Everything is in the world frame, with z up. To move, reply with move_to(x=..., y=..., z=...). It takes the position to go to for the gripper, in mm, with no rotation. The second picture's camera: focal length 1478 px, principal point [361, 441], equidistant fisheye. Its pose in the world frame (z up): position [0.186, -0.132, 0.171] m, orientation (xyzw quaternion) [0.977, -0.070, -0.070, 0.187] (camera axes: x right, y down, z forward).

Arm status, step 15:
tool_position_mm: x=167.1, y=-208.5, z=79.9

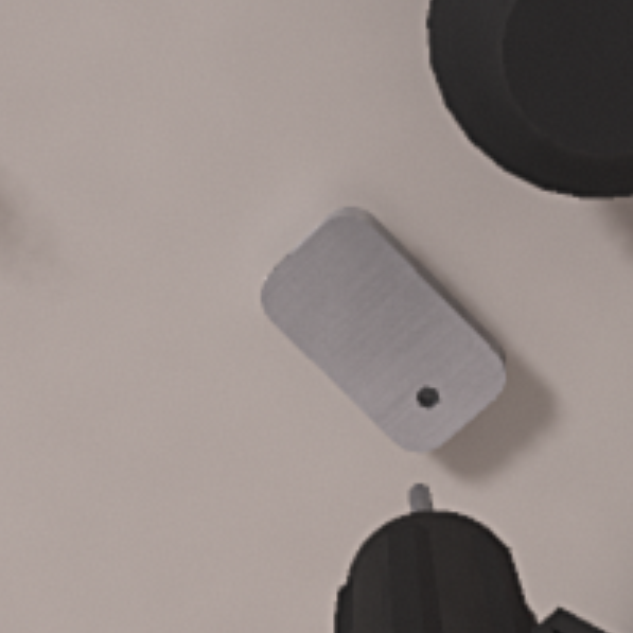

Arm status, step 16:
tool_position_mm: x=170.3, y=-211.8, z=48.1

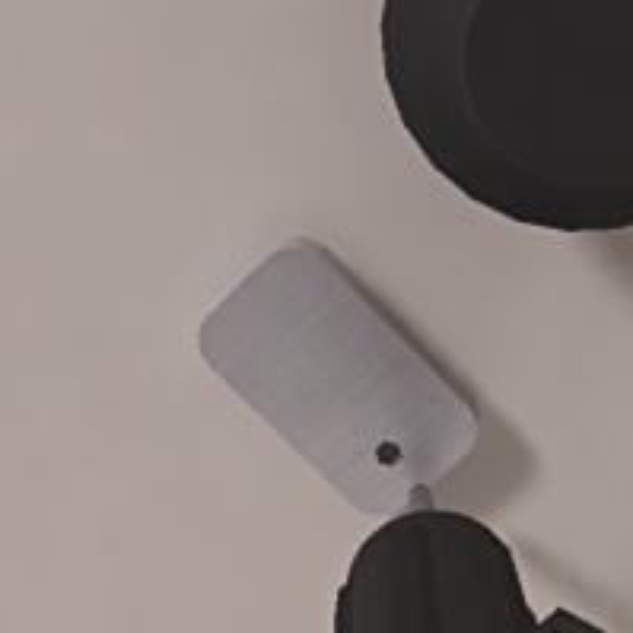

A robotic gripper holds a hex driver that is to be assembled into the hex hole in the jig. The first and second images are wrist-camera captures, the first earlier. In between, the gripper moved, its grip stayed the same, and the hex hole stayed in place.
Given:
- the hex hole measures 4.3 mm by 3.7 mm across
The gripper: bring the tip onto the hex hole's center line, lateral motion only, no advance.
move_to(x=166.2, y=-206.5, z=48.1)

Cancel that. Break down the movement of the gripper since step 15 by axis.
x=3.2, y=-3.3, z=-31.8
